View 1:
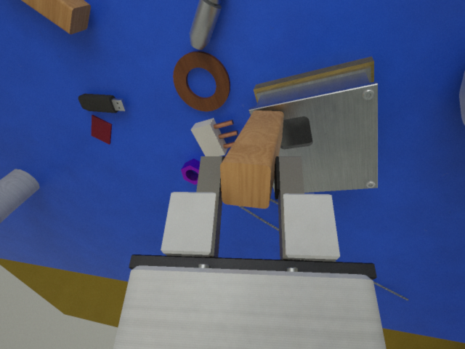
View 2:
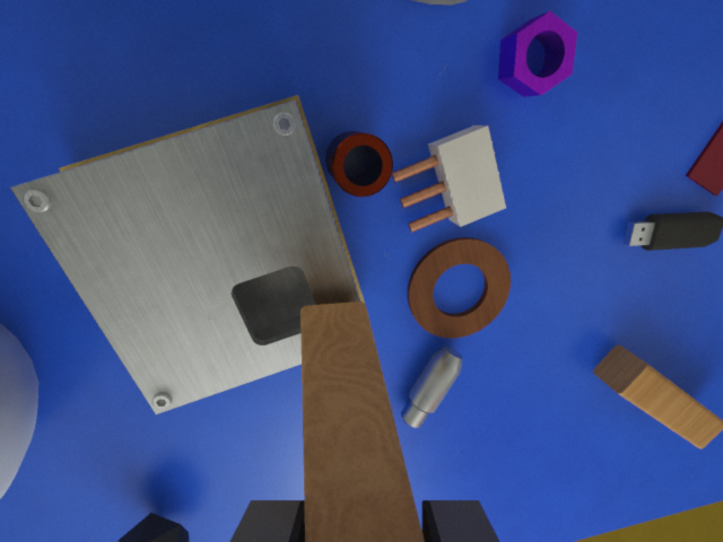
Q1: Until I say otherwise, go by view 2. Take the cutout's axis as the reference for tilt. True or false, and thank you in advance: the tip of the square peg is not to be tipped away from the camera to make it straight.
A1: False
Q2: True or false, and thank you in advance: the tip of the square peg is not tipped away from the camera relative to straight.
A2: True
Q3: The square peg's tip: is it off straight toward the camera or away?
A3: Toward, by 11°.
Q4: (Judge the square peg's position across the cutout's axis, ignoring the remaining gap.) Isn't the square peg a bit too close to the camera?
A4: No
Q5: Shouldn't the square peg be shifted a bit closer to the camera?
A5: Yes
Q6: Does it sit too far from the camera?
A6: Yes.
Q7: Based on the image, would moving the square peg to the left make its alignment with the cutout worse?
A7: No
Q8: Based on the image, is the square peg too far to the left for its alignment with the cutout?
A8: No
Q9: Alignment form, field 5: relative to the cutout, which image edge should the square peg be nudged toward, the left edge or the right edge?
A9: Left edge
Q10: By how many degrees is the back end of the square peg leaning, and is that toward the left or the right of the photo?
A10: 2°, toward the left.
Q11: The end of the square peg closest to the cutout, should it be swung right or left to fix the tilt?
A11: It should be swung left.
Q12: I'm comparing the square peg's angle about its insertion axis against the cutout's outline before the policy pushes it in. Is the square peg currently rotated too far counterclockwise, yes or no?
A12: No.
